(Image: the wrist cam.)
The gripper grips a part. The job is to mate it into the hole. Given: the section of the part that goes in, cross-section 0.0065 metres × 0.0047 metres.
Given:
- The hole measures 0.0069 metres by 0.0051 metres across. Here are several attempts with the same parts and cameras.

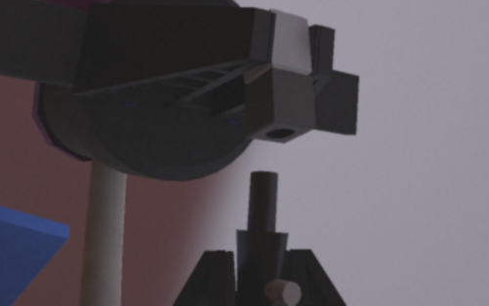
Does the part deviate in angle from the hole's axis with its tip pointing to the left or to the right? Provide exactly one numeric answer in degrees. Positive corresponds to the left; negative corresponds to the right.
-5

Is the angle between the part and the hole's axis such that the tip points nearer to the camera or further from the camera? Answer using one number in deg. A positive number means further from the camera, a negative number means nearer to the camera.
-8

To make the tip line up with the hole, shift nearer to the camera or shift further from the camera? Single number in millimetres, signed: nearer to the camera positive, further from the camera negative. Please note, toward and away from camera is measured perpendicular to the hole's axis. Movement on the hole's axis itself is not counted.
-2.2

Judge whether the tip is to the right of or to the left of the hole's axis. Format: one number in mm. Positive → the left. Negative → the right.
3.4

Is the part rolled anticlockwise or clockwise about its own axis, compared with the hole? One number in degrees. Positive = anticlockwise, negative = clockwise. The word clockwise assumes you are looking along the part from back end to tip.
3
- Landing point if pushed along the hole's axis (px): (263, 131)

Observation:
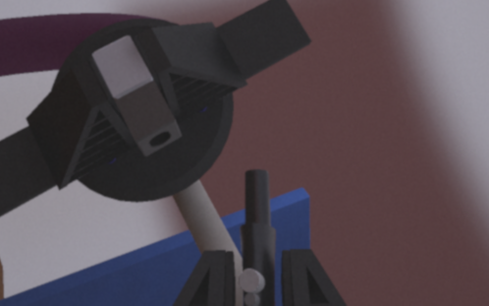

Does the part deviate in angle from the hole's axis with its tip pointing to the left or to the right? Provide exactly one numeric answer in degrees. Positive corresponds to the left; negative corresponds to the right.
-30

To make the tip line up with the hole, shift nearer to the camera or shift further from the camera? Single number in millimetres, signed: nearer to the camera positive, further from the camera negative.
-14.0

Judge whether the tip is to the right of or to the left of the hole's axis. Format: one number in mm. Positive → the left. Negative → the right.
-14.6

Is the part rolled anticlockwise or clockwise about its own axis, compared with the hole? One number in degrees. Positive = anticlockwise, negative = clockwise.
8
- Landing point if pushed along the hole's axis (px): (205, 86)

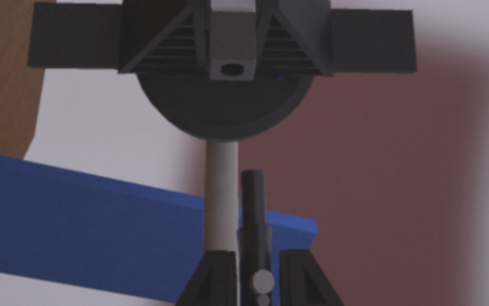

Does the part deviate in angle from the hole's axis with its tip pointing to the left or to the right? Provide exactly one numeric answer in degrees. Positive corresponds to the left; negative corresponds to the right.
1

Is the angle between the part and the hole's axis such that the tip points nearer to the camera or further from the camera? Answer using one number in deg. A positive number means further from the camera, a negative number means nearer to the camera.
-2

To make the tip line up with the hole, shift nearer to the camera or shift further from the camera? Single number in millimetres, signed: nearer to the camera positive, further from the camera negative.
-1.1

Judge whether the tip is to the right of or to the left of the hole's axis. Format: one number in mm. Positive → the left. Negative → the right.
-4.1

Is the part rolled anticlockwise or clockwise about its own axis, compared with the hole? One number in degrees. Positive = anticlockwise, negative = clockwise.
-2
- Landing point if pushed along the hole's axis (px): (250, 68)

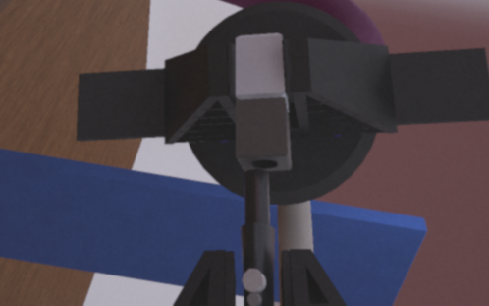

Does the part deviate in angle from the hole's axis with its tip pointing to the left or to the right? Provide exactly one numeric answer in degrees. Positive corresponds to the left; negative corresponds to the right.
0

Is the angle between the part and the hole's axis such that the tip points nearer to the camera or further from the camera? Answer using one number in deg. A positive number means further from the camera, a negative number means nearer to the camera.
0

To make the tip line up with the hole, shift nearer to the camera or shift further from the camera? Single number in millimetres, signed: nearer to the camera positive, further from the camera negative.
1.2

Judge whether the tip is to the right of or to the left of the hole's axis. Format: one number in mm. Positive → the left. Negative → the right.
1.6

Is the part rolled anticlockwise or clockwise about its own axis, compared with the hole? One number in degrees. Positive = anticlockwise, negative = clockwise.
-2
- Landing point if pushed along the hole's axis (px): (256, 166)

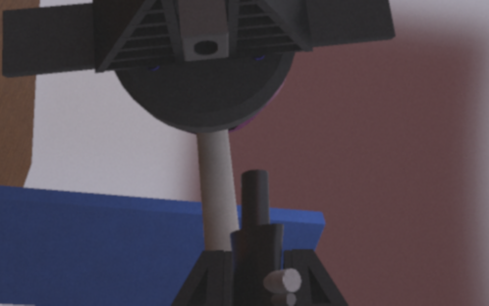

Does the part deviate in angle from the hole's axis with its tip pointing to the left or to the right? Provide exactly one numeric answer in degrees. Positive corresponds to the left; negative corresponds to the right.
-6

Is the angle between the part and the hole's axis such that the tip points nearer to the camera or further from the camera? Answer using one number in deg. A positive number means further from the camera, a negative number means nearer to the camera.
-1

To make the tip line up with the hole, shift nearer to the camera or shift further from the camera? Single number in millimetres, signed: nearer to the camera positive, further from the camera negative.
3.2

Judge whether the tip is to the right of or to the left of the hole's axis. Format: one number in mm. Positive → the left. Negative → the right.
-7.3

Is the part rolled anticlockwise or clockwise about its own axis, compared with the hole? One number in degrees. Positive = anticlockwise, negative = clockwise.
-26
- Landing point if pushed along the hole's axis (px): (238, 50)

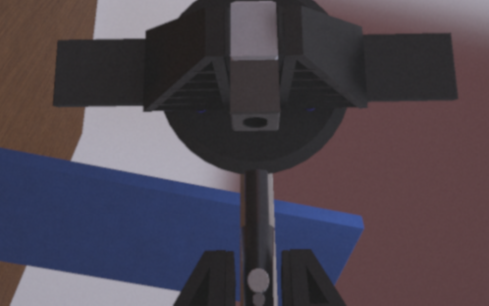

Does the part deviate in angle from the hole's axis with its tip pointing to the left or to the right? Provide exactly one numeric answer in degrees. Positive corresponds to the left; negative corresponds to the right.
0

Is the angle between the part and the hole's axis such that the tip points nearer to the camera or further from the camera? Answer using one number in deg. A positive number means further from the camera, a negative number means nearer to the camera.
0

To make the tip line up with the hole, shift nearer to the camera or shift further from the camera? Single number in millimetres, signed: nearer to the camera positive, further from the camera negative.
0.0

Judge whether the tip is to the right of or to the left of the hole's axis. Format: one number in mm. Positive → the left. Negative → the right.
0.0

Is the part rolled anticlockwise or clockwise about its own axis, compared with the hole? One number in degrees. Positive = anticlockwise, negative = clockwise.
0
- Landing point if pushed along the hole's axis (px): (255, 122)
